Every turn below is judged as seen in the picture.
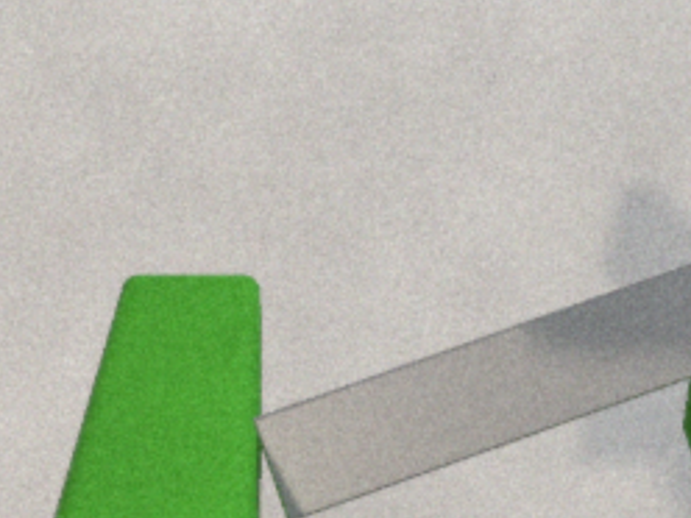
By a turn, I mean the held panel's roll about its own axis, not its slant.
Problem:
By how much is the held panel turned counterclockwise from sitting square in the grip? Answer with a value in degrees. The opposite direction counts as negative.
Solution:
19
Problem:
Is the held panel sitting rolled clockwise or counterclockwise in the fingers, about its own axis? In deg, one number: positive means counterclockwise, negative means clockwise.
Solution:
19
